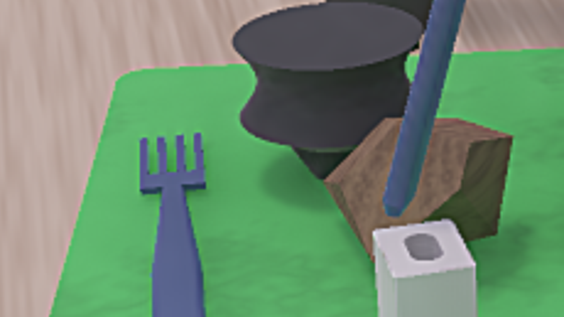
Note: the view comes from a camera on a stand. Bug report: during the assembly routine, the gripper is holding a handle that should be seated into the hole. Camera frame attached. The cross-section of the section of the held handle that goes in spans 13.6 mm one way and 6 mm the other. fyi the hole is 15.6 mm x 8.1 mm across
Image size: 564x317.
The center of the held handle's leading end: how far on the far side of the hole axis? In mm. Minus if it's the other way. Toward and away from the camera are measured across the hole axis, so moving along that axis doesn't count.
19.7

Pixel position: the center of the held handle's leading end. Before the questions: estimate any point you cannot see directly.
(395,211)

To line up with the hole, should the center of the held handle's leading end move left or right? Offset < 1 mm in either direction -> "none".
Right

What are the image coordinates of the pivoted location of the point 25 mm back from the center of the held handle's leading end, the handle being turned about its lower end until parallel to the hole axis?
(388,118)

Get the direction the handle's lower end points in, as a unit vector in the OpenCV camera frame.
[-0.28, 0.89, 0.35]

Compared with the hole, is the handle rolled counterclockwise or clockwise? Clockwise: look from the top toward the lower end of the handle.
Clockwise

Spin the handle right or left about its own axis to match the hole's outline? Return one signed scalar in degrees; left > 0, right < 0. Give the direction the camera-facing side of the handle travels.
-29.6

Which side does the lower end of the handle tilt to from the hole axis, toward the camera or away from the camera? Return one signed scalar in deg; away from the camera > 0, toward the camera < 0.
-0.6

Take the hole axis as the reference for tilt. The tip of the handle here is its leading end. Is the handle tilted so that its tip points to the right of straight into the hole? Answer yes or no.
no

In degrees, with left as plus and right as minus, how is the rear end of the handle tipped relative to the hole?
-16.9°

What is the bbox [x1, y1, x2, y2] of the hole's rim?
[403, 233, 443, 260]

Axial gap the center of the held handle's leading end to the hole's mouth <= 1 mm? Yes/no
Yes

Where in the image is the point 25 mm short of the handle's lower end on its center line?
(418,120)

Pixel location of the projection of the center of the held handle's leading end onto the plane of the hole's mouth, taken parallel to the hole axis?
(395,214)

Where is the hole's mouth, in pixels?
(423,247)
